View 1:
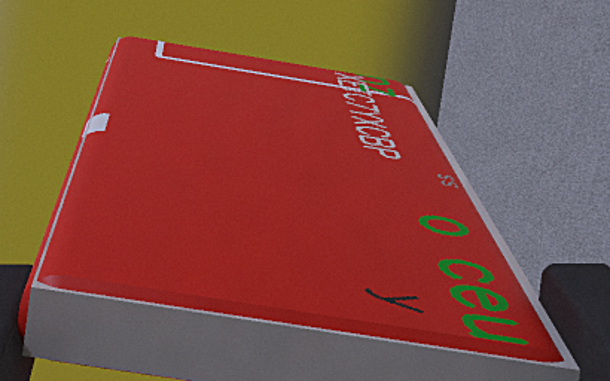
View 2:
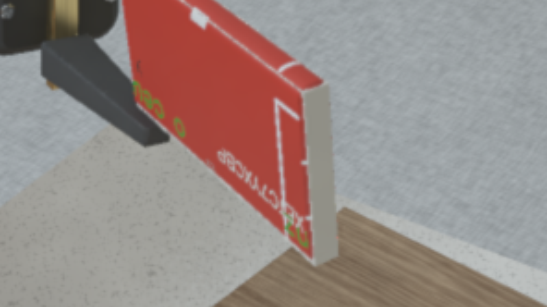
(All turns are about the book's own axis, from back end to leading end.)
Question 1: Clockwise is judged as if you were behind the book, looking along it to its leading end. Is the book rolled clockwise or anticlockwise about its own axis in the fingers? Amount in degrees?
clockwise, 10 deg
